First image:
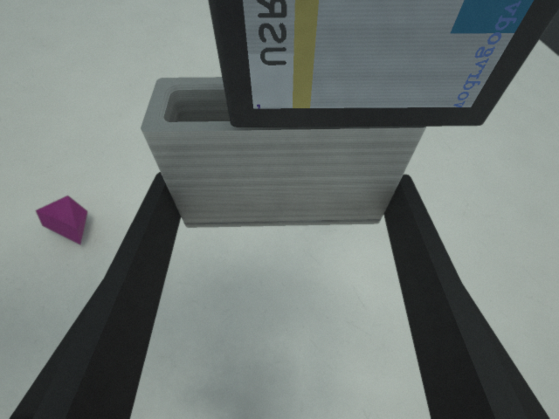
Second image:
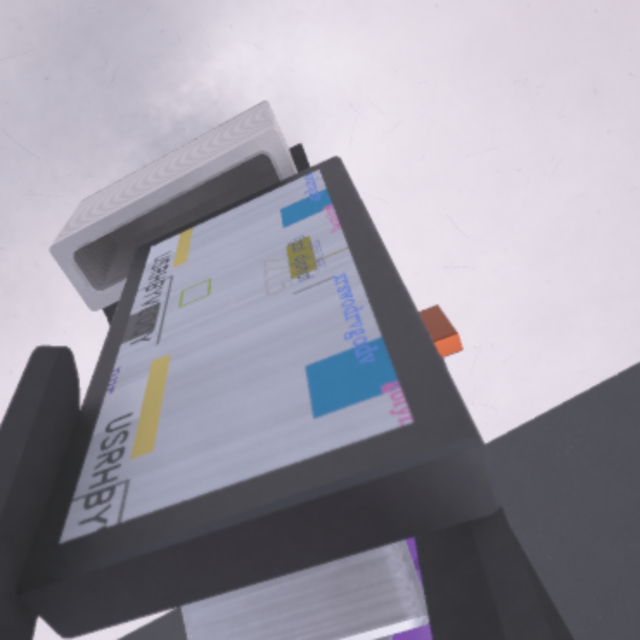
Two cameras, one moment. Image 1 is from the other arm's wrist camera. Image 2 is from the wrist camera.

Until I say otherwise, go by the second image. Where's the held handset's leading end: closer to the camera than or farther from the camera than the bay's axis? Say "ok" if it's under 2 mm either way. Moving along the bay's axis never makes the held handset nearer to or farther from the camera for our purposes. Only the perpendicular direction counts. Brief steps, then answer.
The second image: leading end at (242,222), bay at (176,227)
The first image: leading end at (353,112), bay at (283,100)
Let g be the gap along the axis, d the offset away from the second image's camera, and s the offset to the right in the second image
s ≈ 14.6 mm
In the second image it looks -4.8 mm out along the axis: 0.33 g + 0.93 d - 0.14 s = -4.8
In the first image it looks -2.0 mm out along the axis: 0.81 g - 0.5 d - 0.31 s = -2.0
Solving: g = 1.1 mm, d = -3.3 mm
=> Closer
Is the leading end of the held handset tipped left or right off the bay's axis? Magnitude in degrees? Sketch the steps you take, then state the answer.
Leading end at (242,222)
50 mm back along its center line: (242,330)
If it were straight, that would be at (245,325)
The difference has a component of 2.3 px left
At about 6.34 px/mm, that's 2.3 / 6.34 = 0.4 mm
Its rear end leans asin(0.4 / 50) = 0° that way
=> 0 deg
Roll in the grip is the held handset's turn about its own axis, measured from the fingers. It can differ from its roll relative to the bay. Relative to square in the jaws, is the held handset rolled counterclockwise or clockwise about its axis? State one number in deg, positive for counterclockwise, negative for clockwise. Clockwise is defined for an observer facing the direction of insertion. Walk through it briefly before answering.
Across its leading end, its midline runs from (148,265) to (344,176)
Square in the fingers, that would run from (134,221) to (349,224)
So it's rolled about 26° counterclockwise
=> +26
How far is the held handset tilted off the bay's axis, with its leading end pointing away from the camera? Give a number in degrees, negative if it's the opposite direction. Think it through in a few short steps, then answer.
If it were straight, the held handset would be seen about 18° from end-on
It's seen about 19° from end-on
Its rear end leans 19 - 18 = 1° farther from the camera, so its leading end points closer to the camera
=> -1
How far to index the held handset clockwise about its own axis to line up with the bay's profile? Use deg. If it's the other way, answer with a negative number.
-2
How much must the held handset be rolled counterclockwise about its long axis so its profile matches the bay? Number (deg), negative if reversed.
+2
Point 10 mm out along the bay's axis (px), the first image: (284,55)
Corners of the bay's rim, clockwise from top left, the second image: (68,254), (266,151), (288,199), (96,295)
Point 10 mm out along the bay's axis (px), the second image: (172,243)
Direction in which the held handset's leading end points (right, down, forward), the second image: [0.00, -0.59, 0.81]
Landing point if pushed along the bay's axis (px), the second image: (242,221)
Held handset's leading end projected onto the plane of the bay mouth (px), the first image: (352,116)
